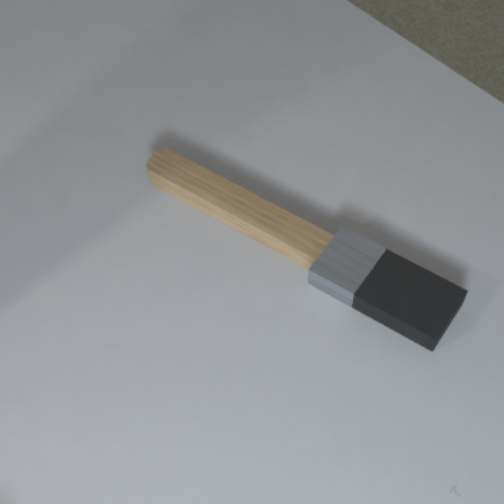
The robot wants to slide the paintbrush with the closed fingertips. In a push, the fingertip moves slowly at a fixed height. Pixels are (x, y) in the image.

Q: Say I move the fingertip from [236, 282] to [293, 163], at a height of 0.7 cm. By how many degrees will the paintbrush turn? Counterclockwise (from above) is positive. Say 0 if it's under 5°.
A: -32
